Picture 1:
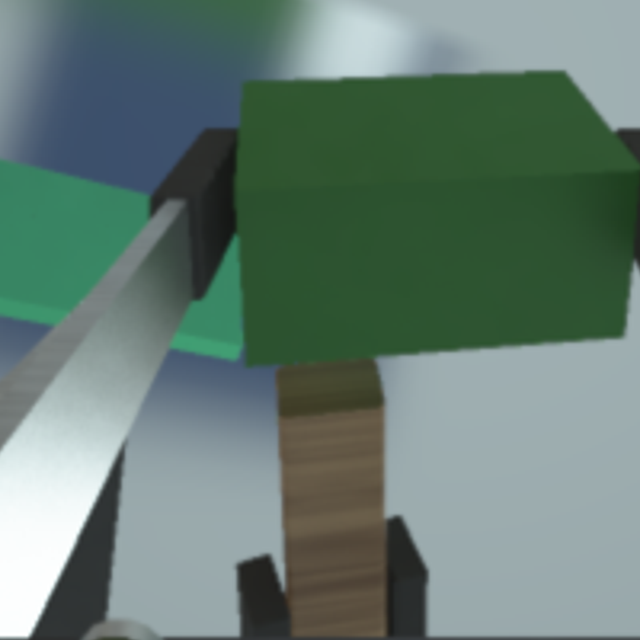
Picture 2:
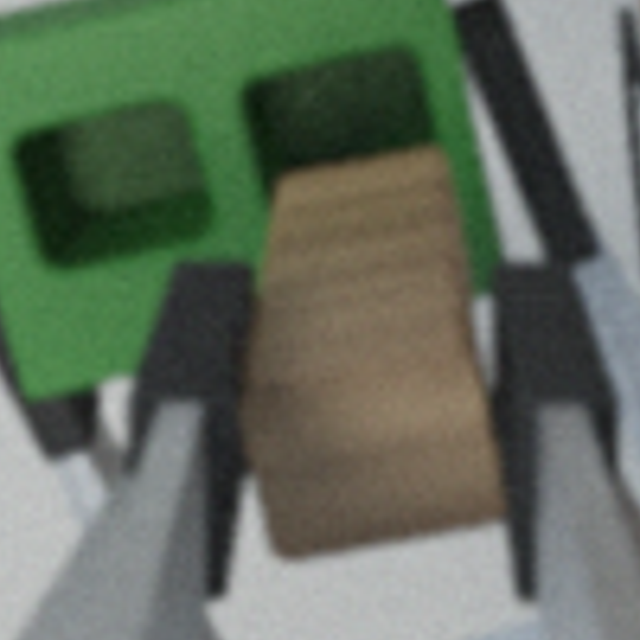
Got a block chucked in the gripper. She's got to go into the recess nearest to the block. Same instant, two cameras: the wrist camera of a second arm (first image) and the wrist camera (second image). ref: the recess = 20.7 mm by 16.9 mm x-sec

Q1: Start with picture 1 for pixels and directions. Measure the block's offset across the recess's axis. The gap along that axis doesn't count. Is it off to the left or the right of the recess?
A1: left
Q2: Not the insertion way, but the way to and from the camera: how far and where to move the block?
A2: 6.7 mm farther from the camera
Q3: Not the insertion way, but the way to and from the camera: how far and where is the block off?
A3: 6.7 mm too close to the camera
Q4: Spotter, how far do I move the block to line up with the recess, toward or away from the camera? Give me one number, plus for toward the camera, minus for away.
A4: -6.7 mm
